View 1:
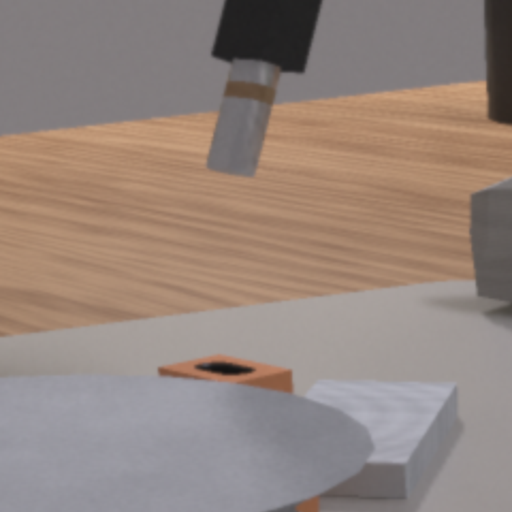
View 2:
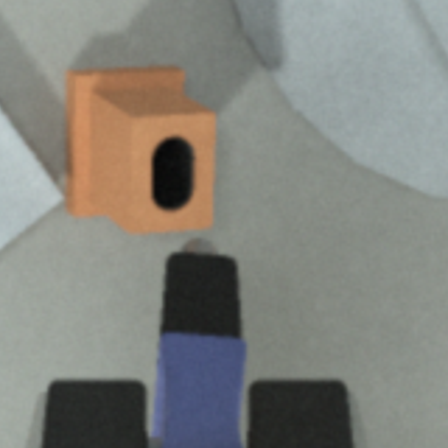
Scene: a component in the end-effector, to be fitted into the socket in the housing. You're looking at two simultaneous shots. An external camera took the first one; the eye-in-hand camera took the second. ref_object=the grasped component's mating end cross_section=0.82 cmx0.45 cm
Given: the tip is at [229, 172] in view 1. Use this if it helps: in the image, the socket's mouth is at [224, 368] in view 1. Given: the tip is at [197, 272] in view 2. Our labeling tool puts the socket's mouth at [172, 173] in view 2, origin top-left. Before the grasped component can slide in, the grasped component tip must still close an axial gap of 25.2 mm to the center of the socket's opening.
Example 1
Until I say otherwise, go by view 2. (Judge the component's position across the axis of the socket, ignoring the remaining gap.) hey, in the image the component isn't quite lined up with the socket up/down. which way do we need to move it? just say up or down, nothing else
up
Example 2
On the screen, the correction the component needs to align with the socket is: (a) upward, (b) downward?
(a) upward
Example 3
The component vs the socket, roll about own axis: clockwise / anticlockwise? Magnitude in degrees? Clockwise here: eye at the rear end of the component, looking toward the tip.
3 deg clockwise
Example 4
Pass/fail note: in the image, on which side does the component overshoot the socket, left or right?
Left
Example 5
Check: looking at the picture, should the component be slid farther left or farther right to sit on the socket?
Farther right
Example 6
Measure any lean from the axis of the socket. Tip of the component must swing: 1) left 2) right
1
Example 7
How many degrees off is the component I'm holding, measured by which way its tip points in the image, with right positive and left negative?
21°
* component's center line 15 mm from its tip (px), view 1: [256, 65]
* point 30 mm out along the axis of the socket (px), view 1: [215, 144]
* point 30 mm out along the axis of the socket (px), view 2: [269, 238]
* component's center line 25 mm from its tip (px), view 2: [197, 343]
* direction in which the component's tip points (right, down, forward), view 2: [0.01, -0.36, 0.93]
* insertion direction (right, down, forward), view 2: [-0.36, -0.36, 0.86]
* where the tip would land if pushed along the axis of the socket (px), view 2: [122, 215]
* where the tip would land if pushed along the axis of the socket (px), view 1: [237, 355]
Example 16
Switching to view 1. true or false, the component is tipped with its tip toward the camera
true
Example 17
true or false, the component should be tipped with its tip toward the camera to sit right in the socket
false
